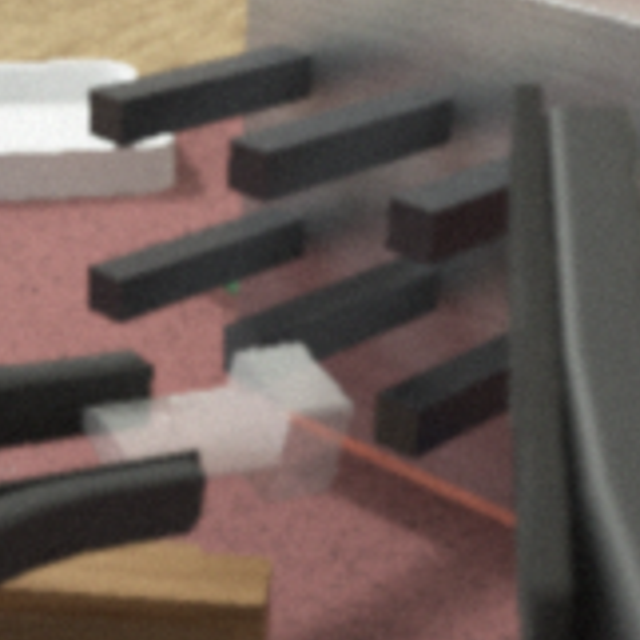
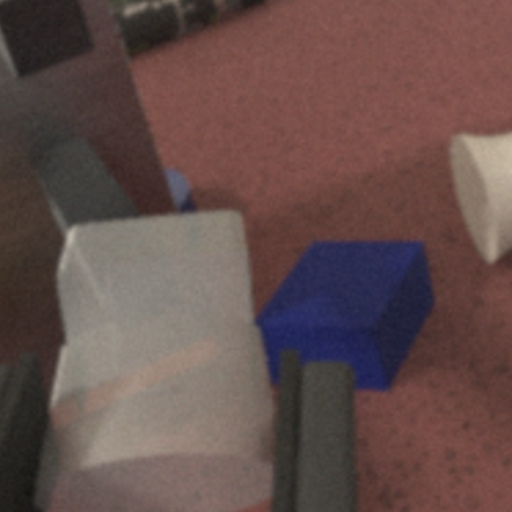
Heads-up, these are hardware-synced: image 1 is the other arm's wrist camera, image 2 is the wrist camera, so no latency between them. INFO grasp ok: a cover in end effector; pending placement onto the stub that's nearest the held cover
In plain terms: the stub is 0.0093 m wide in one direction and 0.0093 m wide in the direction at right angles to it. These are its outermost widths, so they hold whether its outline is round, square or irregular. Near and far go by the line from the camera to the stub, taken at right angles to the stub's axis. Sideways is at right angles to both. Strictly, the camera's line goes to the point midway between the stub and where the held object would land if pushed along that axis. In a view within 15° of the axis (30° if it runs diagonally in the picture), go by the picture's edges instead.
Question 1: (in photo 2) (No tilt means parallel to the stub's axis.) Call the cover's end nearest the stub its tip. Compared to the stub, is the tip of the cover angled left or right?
Right.

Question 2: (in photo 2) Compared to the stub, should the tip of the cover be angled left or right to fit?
Left.

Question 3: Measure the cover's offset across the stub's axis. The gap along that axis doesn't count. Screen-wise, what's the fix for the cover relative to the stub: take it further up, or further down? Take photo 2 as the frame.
Take it further down on the screen.

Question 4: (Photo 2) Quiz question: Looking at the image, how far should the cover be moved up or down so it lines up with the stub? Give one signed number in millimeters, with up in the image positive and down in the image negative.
-8.9 mm

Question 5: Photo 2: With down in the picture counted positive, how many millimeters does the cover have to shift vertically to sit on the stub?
8.9 mm

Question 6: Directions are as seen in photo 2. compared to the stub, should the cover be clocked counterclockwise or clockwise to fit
counterclockwise

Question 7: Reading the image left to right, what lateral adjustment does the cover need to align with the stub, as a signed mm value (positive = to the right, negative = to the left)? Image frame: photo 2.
+2.0 mm

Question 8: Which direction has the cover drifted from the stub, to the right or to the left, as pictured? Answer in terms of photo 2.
It has drifted to the left.

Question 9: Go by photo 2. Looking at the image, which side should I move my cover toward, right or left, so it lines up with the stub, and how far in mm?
Right, 2.0 mm
